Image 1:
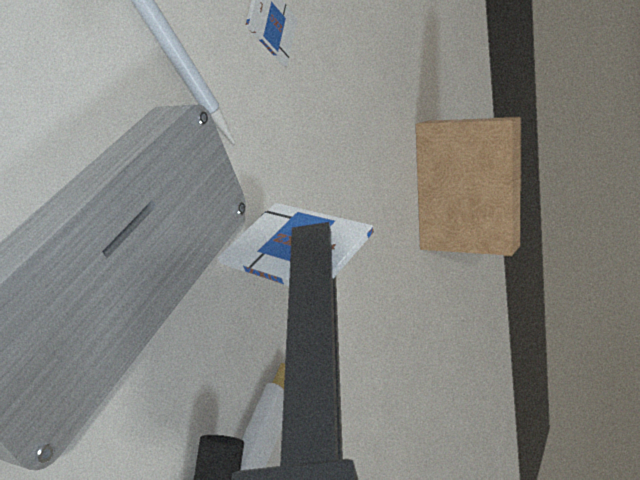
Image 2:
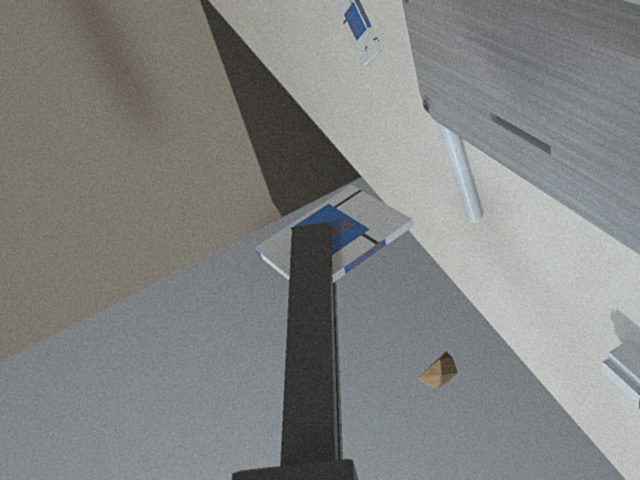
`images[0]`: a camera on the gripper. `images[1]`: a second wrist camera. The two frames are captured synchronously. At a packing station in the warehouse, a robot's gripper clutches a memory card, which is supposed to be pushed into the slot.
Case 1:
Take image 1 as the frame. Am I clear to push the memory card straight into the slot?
No. Tilt the memory card's rear end 9° up in the image and 8° away from the camera, pivoting on its leading end. Shift the memory card 0.9 mm down in the image. Then guide it straight in.
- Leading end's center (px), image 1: (248, 231)
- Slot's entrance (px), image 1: (130, 227)
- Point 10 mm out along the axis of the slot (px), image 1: (156, 229)
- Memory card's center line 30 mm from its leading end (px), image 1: (340, 257)
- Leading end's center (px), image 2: (381, 203)
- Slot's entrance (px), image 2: (518, 132)
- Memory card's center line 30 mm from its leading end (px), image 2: (287, 267)
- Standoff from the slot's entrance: 42.0 mm
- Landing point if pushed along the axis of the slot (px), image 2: (517, 132)
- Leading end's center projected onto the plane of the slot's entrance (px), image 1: (131, 225)
